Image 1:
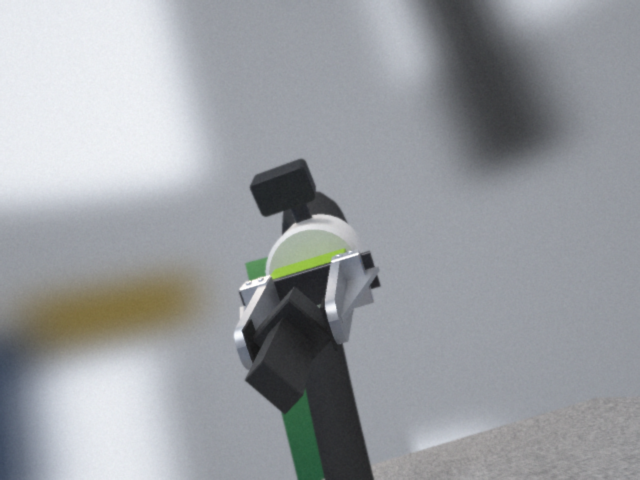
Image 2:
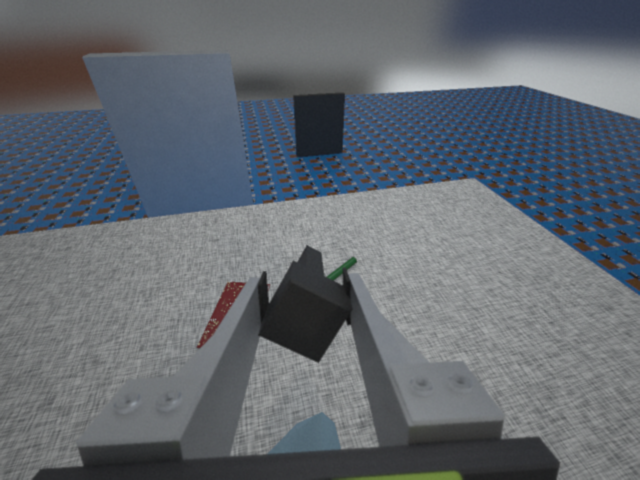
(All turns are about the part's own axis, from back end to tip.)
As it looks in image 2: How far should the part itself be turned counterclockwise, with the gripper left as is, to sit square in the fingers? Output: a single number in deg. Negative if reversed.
31

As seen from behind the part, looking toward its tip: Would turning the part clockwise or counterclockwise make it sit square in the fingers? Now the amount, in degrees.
31° counterclockwise

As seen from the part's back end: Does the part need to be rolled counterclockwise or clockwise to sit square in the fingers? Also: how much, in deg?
31° counterclockwise

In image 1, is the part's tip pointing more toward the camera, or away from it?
toward

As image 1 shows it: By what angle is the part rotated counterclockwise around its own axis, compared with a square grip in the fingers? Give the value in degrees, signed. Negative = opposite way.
31
